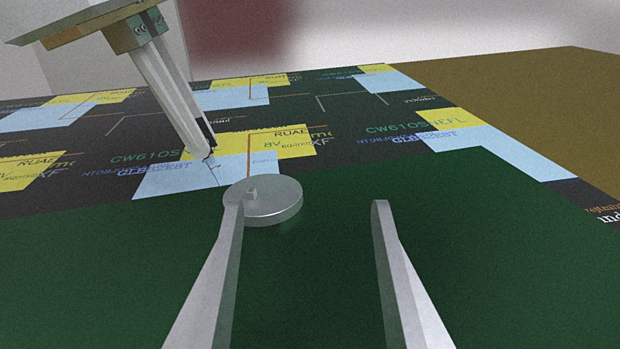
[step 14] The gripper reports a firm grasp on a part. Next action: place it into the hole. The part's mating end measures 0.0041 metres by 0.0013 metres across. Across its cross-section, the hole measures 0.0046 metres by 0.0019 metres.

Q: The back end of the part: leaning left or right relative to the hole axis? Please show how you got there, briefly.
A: Leading end at (221, 185)
20 mm back along its center line: (211, 164)
If it were straight, that would be at (217, 164)
The difference has a component of 5.3 px left
At about 1.25 px/mm, that's 5.3 / 1.25 = 4.2 mm
Its back end leans asin(4.2 / 20) = 12° that way, so its leading end points right
Final answer: left

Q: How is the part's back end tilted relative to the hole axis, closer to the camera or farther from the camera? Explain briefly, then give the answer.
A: If it were straight, the part would be seen about 61° from end-on
It's seen about 70° from end-on
Its back end leans 70 - 61 = 9° farther from the camera, so its leading end points closer to the camera
Final answer: farther

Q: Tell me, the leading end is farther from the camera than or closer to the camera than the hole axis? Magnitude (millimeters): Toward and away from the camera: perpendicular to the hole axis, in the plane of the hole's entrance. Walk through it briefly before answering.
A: Leading end at (221, 185), hole at (251, 190)
Gap along the axis ≈ 5.5 mm
Pushed straight in, it lands at (222, 190)
Its miss has a component of 4.6 px farther from the camera
Scale that way ≈ 0.59 px/mm
Offset = 4.6 / 0.59 = 7.8 mm
Final answer: 7.8 mm farther
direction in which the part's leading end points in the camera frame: [0.30, 0.87, 0.40]
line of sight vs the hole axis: 59°
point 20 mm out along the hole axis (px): (247, 169)
